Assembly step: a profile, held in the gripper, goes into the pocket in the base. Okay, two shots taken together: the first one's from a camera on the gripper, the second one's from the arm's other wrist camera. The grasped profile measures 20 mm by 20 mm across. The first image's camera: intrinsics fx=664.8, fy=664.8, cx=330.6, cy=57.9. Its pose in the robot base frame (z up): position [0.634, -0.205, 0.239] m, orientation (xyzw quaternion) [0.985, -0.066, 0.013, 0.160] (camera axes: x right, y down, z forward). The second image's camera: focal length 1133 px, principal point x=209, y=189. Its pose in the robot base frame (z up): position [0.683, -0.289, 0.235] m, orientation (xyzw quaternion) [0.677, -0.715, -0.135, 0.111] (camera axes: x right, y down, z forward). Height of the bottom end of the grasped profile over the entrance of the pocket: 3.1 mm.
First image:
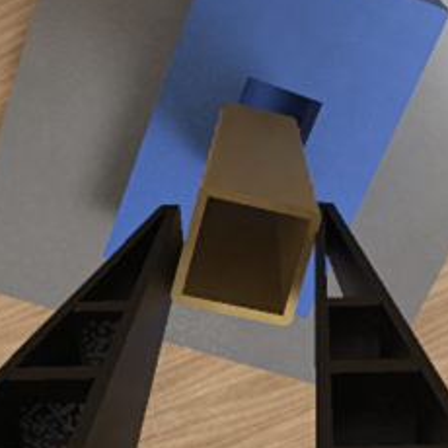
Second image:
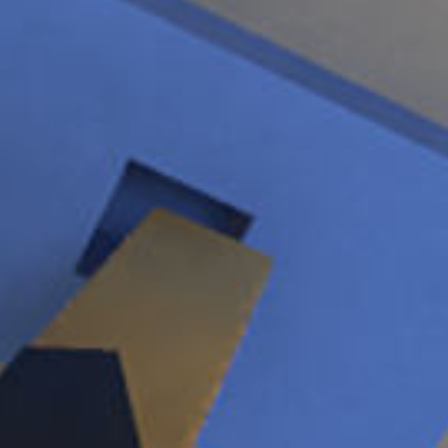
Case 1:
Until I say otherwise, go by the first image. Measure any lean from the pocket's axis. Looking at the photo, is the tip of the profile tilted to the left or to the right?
To the left.
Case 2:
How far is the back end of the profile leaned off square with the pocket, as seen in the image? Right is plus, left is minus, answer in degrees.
2°
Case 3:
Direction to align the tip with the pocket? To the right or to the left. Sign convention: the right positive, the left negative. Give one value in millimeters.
+4.7
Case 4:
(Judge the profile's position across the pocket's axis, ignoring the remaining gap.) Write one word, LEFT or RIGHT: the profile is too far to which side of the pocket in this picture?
LEFT
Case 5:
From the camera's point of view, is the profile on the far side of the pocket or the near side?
The far side
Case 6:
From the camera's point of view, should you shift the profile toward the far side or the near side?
The near side
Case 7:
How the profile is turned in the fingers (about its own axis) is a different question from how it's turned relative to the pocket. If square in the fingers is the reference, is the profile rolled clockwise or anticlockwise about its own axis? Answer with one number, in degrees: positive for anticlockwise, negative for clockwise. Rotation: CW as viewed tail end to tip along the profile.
-16
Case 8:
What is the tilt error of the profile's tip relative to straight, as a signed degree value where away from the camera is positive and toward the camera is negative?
+11°
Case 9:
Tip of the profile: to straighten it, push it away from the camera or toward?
Toward
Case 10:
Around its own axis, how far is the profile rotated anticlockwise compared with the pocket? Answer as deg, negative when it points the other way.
+6
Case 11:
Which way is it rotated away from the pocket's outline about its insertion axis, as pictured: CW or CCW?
CCW
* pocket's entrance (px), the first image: x=271, y=124
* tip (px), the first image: x=251, y=145
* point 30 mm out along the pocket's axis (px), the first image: x=266, y=179
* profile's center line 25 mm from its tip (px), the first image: x=249, y=174
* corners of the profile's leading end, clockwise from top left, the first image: x=223, y=99, x=298, y=118, x=278, y=190, x=203, y=173
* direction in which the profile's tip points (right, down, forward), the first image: [-0.11, -0.13, 0.99]
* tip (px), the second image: x=191, y=288
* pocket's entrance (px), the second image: x=163, y=245
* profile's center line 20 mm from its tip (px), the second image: x=158, y=340
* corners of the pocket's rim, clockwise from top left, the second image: x=129, y=157, x=255, y=216, x=194, y=327, x=73, y=272
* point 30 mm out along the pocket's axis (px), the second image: x=148, y=337
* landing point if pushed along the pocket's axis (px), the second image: x=192, y=280
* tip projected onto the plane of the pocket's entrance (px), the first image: x=251, y=140
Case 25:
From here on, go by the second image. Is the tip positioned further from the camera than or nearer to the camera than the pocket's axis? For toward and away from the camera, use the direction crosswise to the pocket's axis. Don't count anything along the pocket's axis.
further
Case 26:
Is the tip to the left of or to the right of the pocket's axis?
right
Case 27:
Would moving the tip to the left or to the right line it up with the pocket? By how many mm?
5.1 mm left
